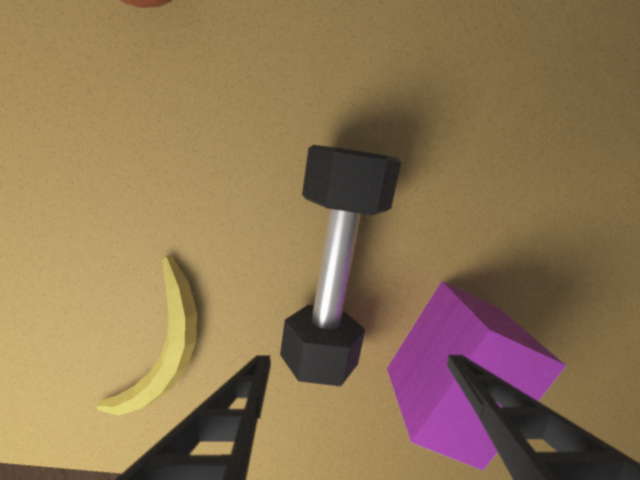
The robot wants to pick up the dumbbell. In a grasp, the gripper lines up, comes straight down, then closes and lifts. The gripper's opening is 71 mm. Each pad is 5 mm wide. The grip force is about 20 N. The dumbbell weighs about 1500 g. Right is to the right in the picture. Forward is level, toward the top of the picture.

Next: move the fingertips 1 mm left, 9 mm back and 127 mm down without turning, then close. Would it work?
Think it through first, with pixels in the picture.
Open fingertips: [291, 269] and [381, 270]
Their height above the table: 36 mm
Way in: clear.
The fingers overlap it by 6 mm from their tips.
They meet a corner or a slope.
That's too steep for friction to hold.
Answer: No

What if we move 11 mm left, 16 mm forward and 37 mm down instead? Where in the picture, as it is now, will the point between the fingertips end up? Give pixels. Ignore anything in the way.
[328, 285]

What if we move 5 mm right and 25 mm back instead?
[368, 411]
